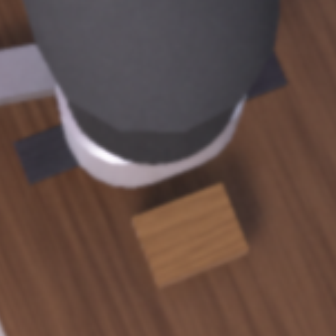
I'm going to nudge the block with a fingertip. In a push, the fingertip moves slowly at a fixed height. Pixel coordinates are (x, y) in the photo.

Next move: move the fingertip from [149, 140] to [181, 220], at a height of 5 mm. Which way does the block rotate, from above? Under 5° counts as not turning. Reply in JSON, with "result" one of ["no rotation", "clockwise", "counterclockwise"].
{"result": "no rotation"}
